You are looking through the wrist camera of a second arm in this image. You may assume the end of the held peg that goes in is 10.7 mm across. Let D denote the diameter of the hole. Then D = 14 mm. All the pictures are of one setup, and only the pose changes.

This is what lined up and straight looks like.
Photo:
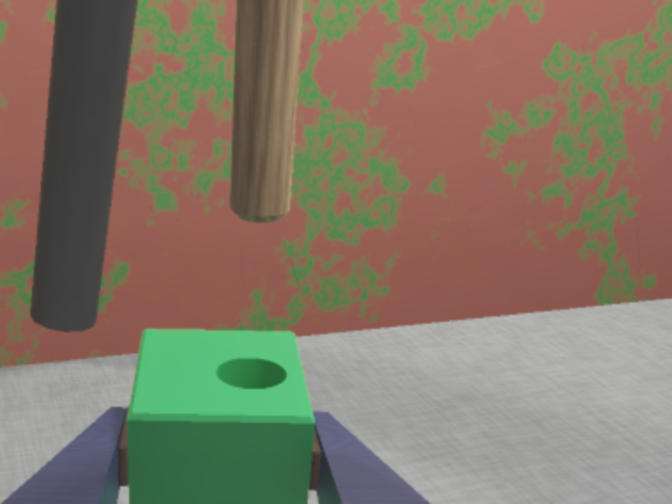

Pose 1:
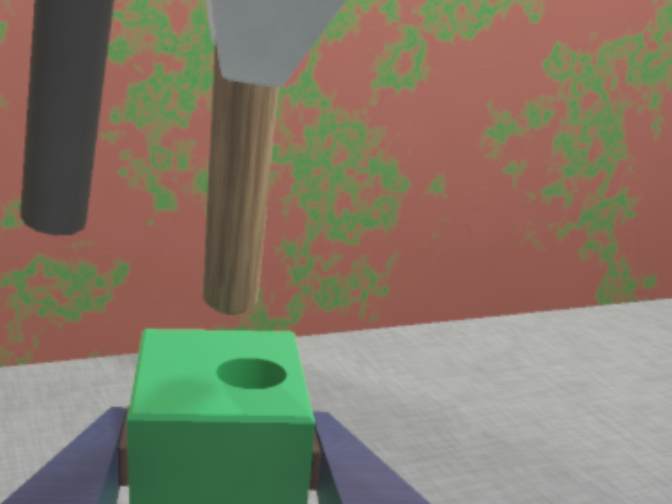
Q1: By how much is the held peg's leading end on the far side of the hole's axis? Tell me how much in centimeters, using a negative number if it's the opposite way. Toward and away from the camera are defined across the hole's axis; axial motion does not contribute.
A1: 0.42
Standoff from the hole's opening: 1.26 cm

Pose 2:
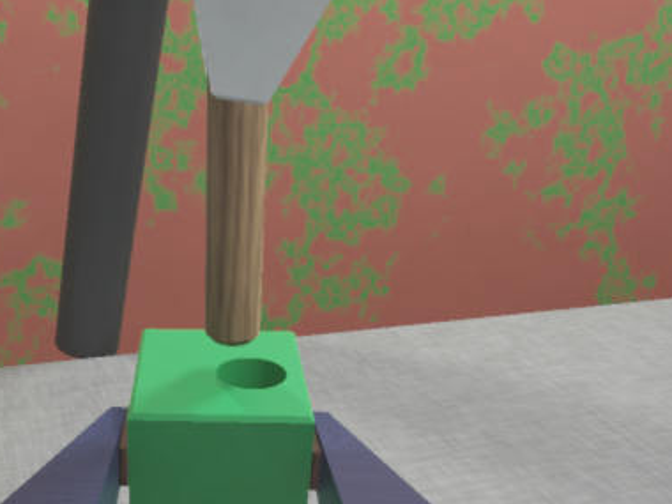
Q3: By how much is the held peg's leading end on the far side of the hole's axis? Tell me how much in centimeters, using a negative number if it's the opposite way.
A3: 0.21
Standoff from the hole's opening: 0.60 cm

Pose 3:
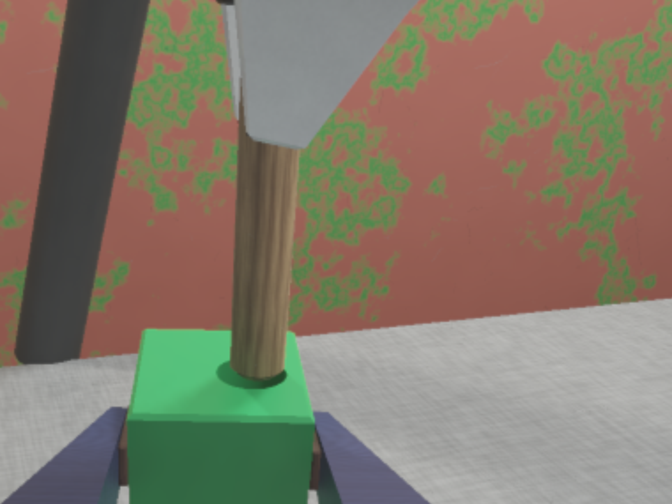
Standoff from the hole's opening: 0.02 cm

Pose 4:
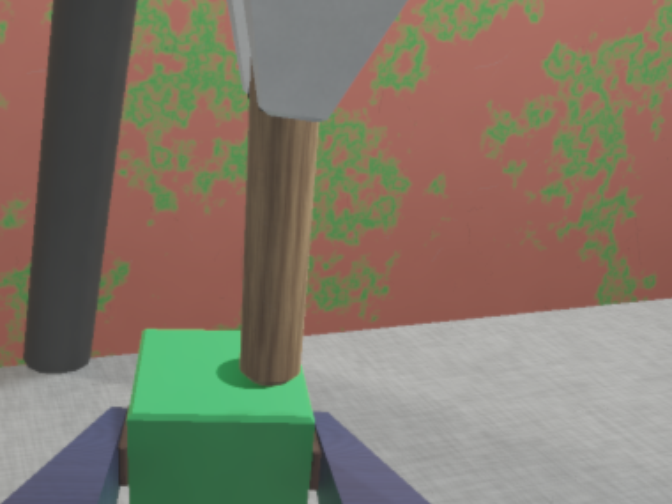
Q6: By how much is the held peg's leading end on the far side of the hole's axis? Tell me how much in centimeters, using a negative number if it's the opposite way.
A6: -1.47
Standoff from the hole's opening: 0.68 cm

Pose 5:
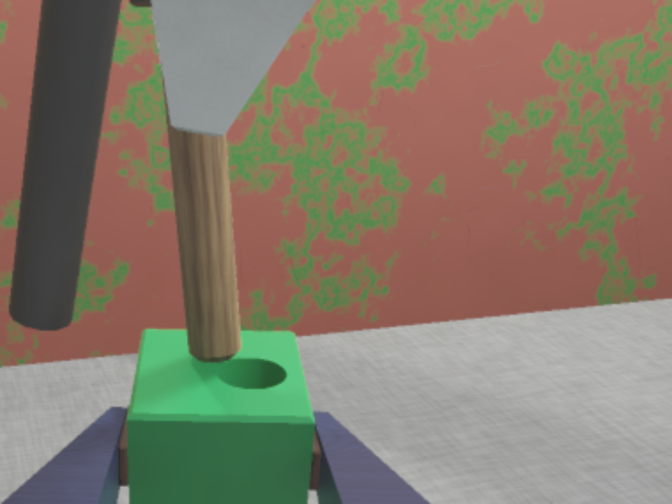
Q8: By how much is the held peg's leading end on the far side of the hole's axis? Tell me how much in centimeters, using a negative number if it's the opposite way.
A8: 0.52
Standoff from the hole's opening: 0.08 cm

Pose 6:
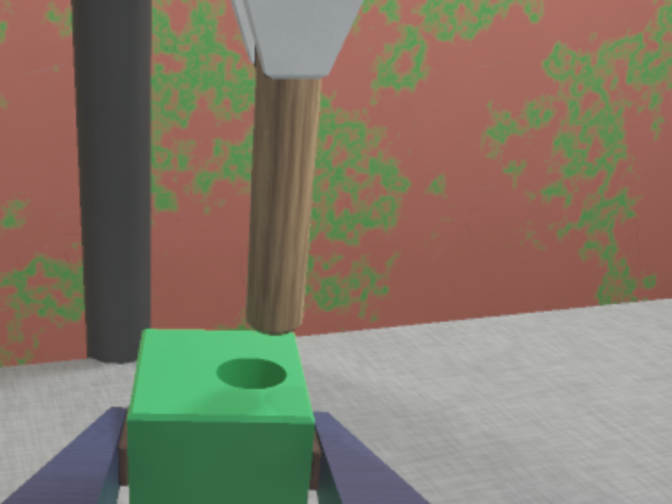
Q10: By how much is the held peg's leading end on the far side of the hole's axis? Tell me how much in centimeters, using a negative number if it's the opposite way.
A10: -0.17
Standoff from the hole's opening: 1.06 cm

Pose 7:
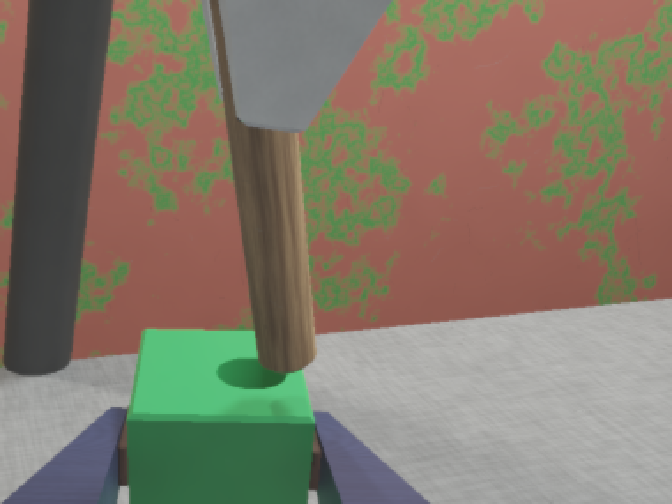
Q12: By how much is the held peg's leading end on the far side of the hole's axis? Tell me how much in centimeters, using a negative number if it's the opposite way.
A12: -0.78
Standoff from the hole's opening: 0.65 cm
